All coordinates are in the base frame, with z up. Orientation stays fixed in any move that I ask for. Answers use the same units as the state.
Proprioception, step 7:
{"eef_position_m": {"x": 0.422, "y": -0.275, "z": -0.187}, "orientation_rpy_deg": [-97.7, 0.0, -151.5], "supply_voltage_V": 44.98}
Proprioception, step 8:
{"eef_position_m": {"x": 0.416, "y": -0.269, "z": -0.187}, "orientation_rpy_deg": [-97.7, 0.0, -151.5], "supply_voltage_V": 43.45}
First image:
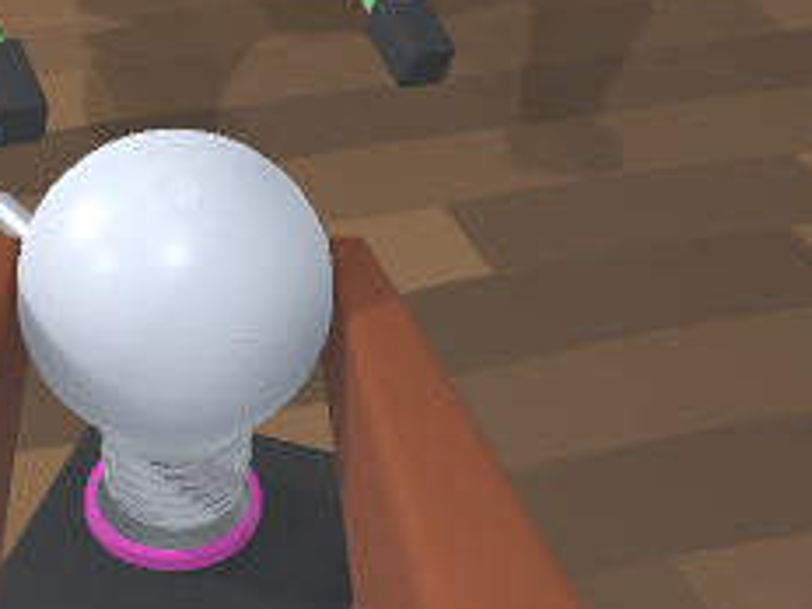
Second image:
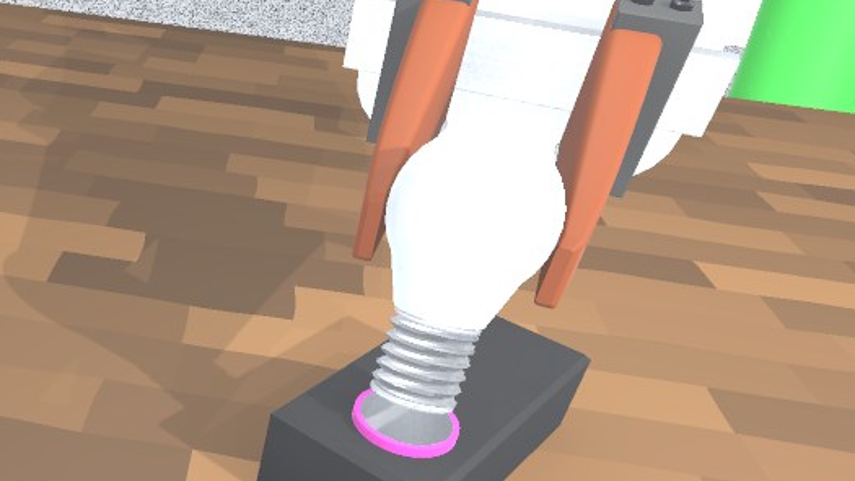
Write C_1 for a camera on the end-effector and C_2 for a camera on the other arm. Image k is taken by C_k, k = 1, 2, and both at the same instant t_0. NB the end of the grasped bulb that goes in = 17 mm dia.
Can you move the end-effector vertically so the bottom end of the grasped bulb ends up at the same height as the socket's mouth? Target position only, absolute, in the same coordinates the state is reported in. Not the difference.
{"x": 0.416, "y": -0.269, "z": -0.191}

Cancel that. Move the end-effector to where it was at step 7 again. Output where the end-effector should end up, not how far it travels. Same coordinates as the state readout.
{"x": 0.422, "y": -0.275, "z": -0.187}
